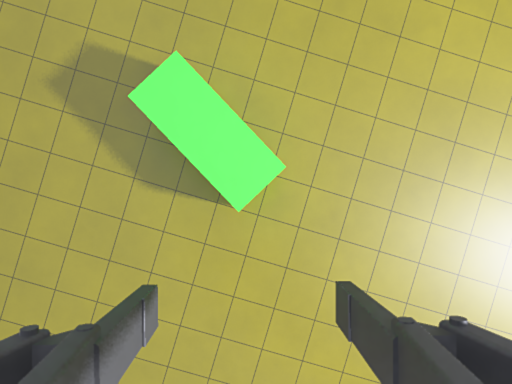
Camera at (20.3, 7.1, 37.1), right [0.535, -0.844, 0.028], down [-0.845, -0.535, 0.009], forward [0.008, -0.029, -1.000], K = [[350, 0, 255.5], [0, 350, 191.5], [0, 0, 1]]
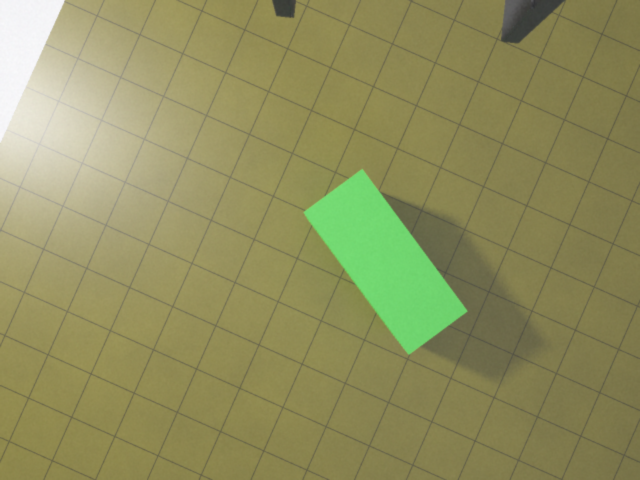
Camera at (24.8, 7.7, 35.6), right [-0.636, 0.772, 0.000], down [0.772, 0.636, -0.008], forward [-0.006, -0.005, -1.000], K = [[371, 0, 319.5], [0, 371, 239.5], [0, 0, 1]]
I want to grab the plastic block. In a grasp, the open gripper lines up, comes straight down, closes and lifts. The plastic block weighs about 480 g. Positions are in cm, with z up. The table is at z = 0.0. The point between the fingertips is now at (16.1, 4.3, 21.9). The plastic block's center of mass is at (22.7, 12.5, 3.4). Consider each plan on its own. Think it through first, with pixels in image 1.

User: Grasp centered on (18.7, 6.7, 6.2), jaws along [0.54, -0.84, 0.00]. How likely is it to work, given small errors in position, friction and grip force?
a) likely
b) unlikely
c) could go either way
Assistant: Open fingertips: (196, 206) and (283, 205)
Their height above the table: 6.2 cm
Way in: clear.
The fingers overlap it by 0.6 cm from their tips.
They meet a corner or a slope.
That's too steep for friction to hold.
Answer: b

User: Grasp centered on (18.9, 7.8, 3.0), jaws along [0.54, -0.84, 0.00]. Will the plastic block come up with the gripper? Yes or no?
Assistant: Open fingertips: (192, 196) and (271, 195)
Their height above the table: 3.0 cm
Way in: clear.
The fingers overlap it by 3.8 cm from their tips.
They meet a corner or a slope.
That's too steep for friction to hold.
Answer: No

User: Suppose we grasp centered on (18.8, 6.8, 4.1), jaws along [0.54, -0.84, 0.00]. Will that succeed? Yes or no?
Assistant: Open fingertips: (199, 203) and (281, 202)
Their height above the table: 4.1 cm
Way in: clear.
The fingers overlap it by 2.7 cm from their tips.
They meet a corner or a slope.
That's too steep for friction to hold.
Answer: No

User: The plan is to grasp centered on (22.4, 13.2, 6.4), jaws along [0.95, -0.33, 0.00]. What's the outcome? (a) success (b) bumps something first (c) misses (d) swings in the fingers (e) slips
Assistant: Open fingertips: (164, 157) and (234, 102)
Their height above the table: 6.4 cm
Way in: clear.
The fingers overlap it by 0.4 cm from their tips.
Width at the pads: 5.7 cm
Once gripped, the pads press on it about 5° from head-on.
Weight: about 480 g
Center of mass: (211, 137), 0.6 cm horizontally from the middle of where it's gripped
The pads can hold that.
Answer: a

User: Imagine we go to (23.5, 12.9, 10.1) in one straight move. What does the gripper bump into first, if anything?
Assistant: Path of the gripper's tip: (247, 303) to (204, 112)
Height above the table: 21.9 cm to 10.1 cm
Nothing is in the way.
Answer: Nothing
